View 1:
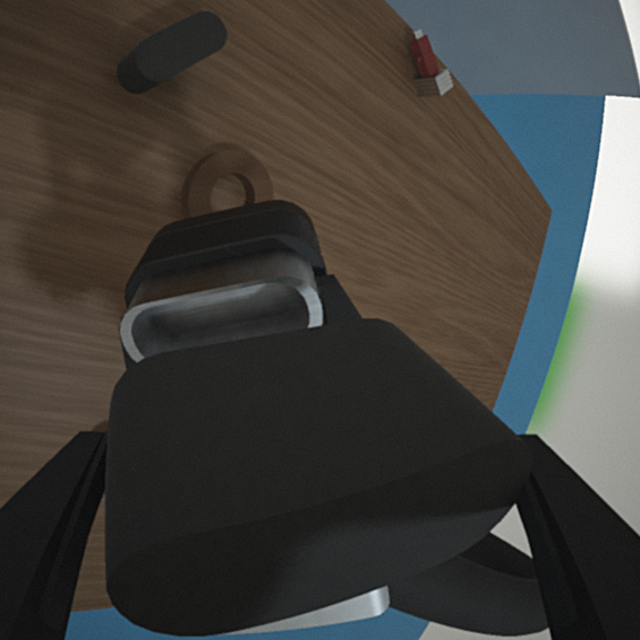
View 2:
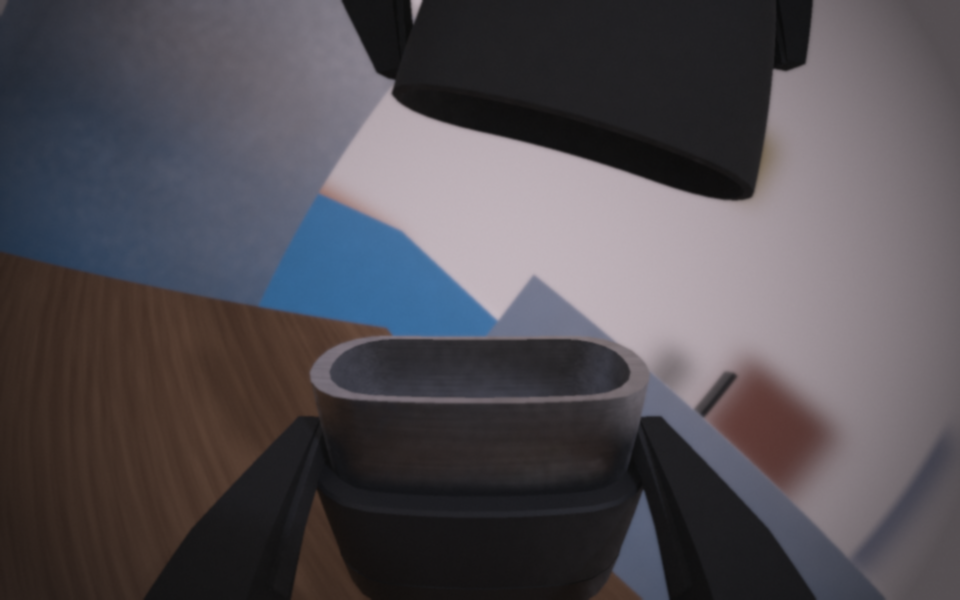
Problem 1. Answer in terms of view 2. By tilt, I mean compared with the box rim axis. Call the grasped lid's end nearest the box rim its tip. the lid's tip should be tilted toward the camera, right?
no
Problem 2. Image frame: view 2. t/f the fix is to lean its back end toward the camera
true
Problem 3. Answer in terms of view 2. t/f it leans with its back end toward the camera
false
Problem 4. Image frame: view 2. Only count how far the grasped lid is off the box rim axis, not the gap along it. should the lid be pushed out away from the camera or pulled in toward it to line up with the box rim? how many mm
pulled in toward the camera, 5.7 mm
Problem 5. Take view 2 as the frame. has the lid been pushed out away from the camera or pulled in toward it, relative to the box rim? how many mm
pushed out away from the camera, 5.7 mm
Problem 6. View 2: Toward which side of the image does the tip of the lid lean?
Left
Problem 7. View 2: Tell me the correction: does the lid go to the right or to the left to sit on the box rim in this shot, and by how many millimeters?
To the left, 12.5 millimeters
